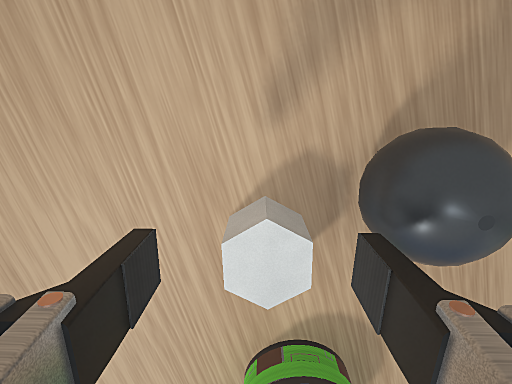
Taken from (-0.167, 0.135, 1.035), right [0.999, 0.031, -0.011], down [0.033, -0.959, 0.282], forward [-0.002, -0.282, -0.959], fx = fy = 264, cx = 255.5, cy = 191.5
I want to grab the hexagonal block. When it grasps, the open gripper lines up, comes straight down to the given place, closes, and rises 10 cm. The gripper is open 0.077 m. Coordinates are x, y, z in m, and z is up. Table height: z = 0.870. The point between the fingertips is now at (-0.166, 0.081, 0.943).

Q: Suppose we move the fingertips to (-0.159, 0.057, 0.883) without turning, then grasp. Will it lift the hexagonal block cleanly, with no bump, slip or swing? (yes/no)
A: yes
